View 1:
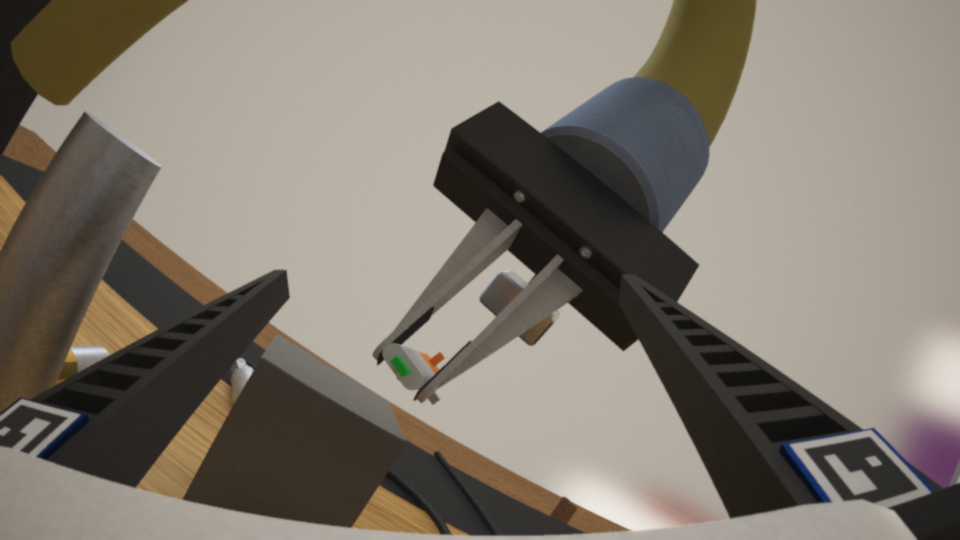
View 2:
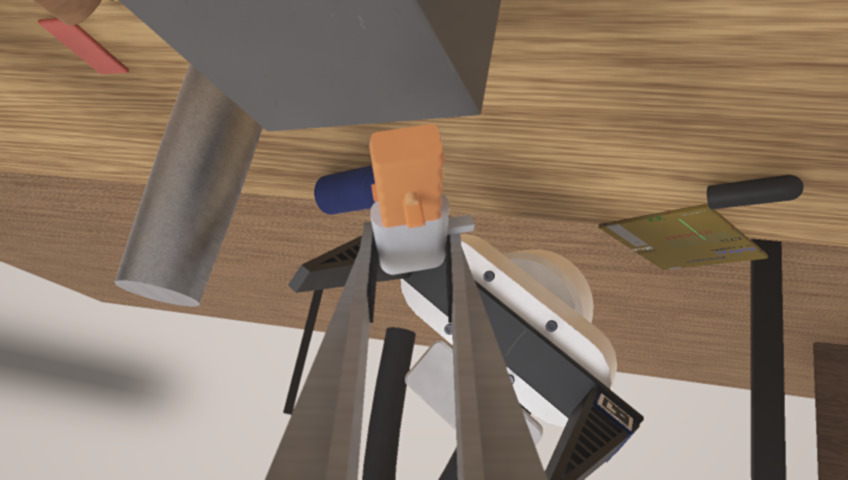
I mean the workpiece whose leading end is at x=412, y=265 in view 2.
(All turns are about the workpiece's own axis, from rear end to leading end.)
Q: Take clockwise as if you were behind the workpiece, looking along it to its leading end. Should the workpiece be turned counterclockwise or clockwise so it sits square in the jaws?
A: Clockwise
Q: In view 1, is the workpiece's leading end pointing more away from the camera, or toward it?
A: Toward
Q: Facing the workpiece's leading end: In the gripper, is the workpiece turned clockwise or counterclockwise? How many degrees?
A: Clockwise, 9.9°
